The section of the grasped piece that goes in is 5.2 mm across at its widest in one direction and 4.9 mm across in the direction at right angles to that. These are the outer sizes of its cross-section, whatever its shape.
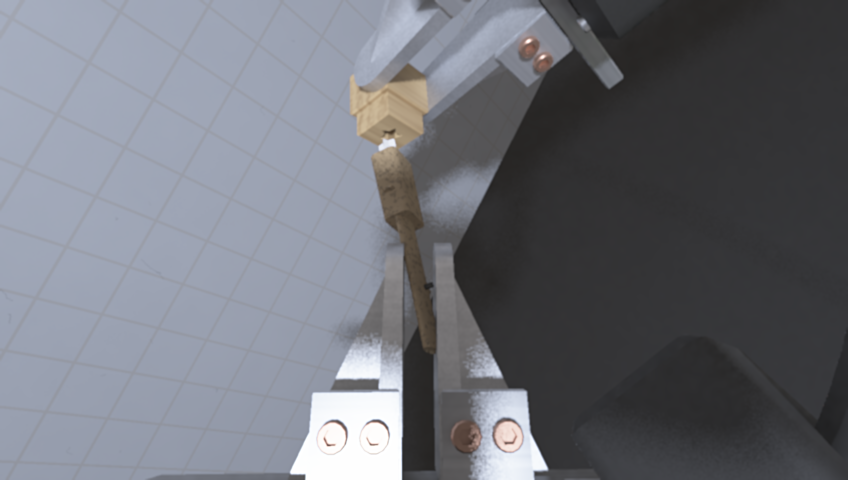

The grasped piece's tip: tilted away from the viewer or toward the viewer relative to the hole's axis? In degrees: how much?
7° away
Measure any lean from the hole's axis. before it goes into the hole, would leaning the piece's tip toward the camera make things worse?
no
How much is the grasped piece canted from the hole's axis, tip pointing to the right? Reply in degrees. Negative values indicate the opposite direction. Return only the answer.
-8
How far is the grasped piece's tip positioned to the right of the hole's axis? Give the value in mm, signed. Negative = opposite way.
-1.0
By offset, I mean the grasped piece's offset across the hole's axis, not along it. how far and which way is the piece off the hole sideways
1.0 mm left
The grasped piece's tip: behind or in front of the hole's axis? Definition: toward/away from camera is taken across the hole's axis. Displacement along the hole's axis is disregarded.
In front
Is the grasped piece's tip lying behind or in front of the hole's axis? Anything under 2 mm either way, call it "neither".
In front
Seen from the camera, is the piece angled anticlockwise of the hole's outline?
No
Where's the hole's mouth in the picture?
(390, 135)
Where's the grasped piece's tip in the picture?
(387, 143)
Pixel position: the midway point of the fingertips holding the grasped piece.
(418, 246)
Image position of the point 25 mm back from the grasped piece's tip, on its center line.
(403, 214)
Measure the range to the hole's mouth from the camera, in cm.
13.5 cm
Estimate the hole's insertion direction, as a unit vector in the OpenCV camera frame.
[-0.07, -0.92, 0.39]
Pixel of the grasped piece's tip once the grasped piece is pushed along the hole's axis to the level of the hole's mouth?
(386, 126)
